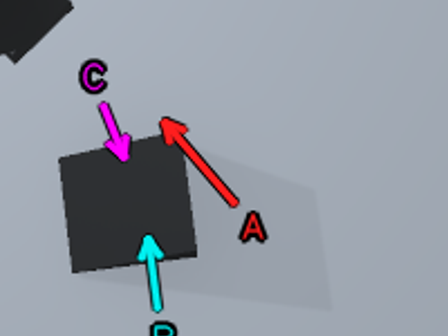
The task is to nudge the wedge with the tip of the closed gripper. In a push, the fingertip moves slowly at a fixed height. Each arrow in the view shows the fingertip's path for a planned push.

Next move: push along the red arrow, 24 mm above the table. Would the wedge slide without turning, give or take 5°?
No.
